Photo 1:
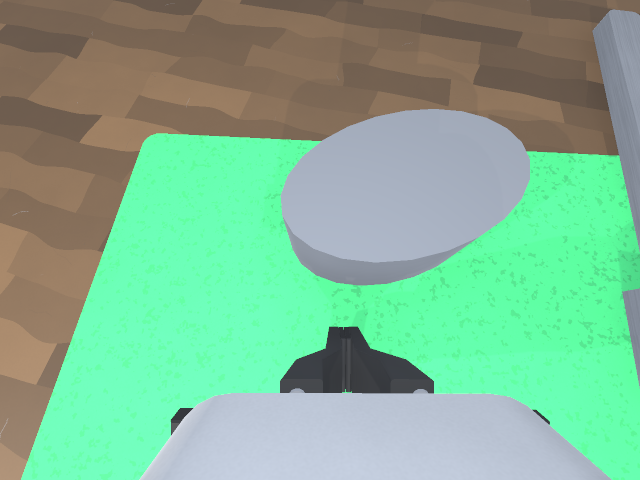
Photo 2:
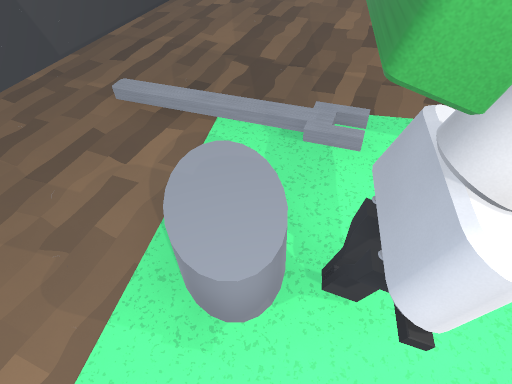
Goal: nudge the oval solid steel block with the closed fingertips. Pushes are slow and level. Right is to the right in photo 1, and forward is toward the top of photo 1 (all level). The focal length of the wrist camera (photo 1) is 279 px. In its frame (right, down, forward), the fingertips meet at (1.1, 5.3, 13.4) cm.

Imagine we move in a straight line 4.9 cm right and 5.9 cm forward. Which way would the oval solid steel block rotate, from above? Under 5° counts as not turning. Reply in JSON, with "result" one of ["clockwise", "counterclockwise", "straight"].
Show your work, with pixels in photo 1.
The push goes from (343, 350) to (429, 236).
In photo 1, it goes mostly up.
The center of mass is at (395, 201). Projected to the push's height, it's at (389, 214).
The push's line passes right of the center of mass.
Pushing up, right of the center of mass, turns it counterclockwise.
Answer: {"result": "counterclockwise"}

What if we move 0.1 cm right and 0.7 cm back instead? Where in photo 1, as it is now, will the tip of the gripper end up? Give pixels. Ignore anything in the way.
(345, 365)

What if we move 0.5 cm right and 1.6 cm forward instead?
(352, 316)
